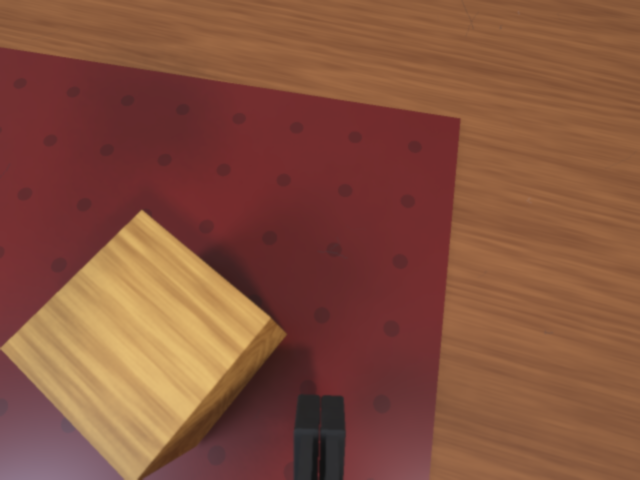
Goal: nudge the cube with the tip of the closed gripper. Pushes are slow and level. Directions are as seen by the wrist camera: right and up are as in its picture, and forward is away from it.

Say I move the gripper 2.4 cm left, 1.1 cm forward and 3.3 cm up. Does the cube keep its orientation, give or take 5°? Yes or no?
No
